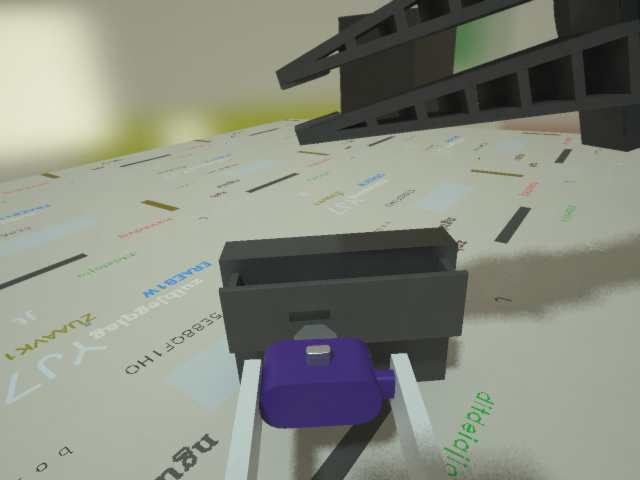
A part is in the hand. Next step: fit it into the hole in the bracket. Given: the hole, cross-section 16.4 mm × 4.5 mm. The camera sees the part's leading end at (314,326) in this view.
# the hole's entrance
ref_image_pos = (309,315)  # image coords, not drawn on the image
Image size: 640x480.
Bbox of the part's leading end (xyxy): [304, 324, 323, 329]
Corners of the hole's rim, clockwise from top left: (288,312), (330,309), (330,318), (289,321)
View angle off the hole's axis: 35 degrees
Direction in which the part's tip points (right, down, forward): [-0.06, -0.37, 0.93]
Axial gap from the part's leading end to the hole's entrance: 1.9 mm
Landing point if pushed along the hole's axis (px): (314,323)
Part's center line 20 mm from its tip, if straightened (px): (316,360)

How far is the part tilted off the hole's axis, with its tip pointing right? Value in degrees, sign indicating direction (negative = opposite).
-1

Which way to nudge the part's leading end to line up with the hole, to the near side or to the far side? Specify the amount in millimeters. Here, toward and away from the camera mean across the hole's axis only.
Near side, 4.1 mm

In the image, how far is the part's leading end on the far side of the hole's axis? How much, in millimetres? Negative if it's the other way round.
4.1

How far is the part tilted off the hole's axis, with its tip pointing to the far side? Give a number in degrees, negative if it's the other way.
2

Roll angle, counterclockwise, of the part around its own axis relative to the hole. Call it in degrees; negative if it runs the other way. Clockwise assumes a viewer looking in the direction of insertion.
-2
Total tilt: 3 degrees
